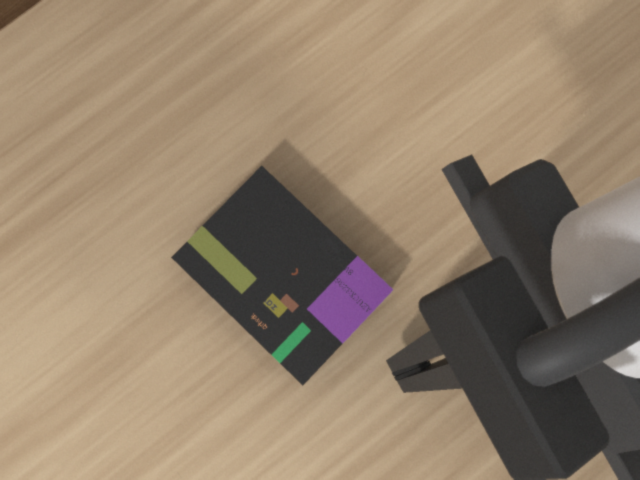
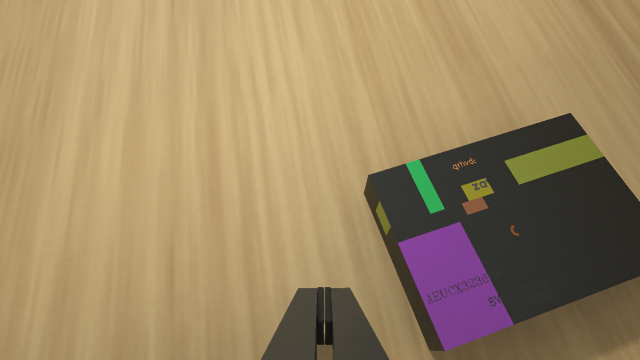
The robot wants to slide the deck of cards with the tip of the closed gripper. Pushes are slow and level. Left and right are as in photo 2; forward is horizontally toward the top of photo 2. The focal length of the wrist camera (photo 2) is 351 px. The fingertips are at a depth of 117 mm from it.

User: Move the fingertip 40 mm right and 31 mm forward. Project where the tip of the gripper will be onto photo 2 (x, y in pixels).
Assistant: (432, 210)

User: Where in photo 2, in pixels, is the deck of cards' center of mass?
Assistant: (505, 222)

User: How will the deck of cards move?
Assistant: It slides, and turns clockwise by about 15° (seen from above).

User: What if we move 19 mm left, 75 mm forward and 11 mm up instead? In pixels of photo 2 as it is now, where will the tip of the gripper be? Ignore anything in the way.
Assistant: (275, 95)

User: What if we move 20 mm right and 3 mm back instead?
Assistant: (384, 306)

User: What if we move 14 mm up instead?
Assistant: (324, 291)
